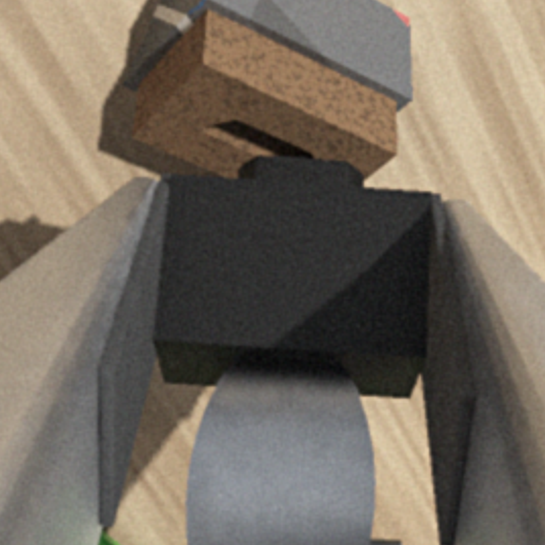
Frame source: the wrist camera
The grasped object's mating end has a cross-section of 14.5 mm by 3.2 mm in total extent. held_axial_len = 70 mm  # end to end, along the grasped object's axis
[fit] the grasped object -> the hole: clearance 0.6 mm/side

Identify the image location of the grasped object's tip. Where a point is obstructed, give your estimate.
[302, 163]

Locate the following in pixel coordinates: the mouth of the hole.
[266, 146]

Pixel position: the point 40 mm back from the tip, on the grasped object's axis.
[279, 515]

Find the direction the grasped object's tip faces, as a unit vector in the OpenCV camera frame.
[0.05, -0.93, 0.36]

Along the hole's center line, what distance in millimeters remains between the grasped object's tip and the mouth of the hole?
7.9 mm

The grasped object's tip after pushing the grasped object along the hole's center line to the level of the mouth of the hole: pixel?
[303, 109]

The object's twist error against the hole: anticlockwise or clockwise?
The twist error is anticlockwise.

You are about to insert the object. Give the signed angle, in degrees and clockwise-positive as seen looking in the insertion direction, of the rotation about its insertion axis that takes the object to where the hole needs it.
+33°

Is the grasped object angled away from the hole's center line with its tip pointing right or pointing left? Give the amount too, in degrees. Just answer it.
right, 2°

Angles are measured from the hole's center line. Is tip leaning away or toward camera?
toward

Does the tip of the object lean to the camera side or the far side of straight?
It leans to the camera side, by 11°.

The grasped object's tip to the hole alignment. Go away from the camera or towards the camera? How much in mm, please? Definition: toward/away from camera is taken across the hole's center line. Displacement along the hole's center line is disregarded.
away, 7.1 mm

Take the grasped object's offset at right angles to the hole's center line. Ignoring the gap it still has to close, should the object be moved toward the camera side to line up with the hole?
No
